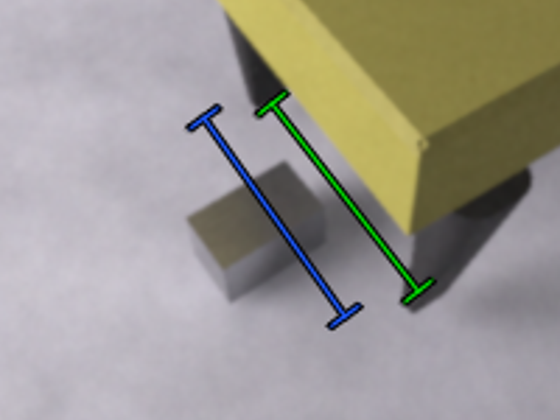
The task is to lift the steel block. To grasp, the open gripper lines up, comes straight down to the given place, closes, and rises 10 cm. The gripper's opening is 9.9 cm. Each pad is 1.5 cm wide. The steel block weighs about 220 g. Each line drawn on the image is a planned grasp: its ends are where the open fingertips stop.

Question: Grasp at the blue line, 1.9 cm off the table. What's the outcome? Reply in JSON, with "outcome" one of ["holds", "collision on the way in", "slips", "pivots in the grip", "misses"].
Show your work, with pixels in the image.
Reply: Open fingertips: (204, 118) and (344, 316)
Way in: clear.
The fingers overlap it by 0.7 cm from their tips.
Width at the pads: 2.5 cm
Once gripped, the pads press on it head-on.
Weight: about 220 g
Center of mass: (257, 231), 0.6 cm horizontally from the middle of where it's gripped
The pads can hold that.
Answer: {"outcome": "holds"}
